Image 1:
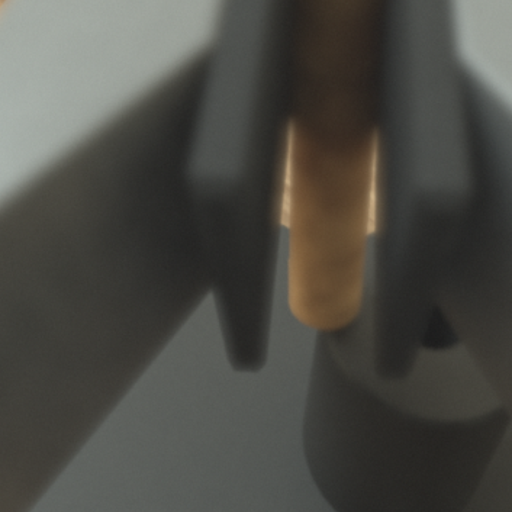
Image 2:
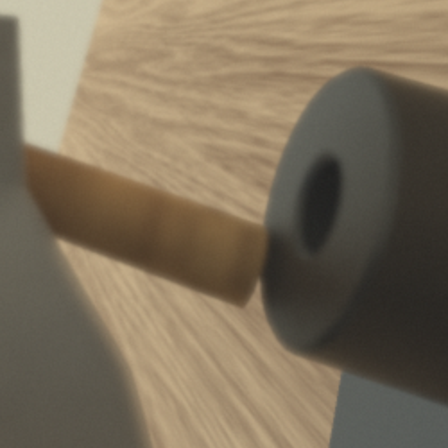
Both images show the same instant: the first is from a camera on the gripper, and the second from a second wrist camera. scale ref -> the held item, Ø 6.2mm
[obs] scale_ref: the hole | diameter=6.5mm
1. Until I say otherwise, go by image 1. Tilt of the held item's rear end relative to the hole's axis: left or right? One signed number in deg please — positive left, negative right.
5
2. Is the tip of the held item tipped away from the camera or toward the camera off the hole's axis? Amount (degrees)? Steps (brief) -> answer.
Tip at (324, 298)
20 mm back along its center line: (334, 114)
If it were straight, that would be at (351, 132)
The difference has a component of 14.2 px away from the camera
At about 9.87 px/mm, that's 14.2 / 9.87 = 1.4 mm
Its rear end leans asin(1.4 / 20) = 4° that way, so its tip points toward the camera
Final answer: Toward, 4°
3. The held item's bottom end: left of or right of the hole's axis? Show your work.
Tip at (324, 298), hole at (431, 311)
Gap along the axis ≈ 0.5 mm
Pushed straight in, it lands at (324, 301)
Its miss has a component of 106.2 px left
Scale that way ≈ 11.62 px/mm
Offset = 106.2 / 11.62 = 9.1 mm
Final answer: Left
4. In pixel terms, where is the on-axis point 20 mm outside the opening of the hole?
(481, 150)
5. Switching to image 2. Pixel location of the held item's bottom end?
(251, 266)
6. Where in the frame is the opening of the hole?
(316, 204)
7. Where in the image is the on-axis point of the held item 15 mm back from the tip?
(52, 193)
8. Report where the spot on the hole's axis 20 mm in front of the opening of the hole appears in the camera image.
(20, 111)
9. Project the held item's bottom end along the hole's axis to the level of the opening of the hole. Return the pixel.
(258, 268)
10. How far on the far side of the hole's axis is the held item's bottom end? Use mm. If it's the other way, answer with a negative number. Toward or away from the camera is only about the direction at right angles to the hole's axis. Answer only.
7.6
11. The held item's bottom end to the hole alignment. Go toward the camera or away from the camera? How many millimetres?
Toward, 7.6 mm
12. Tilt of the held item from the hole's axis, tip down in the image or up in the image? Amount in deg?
Down, 2°
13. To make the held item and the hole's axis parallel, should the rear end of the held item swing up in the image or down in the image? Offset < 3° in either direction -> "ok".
ok
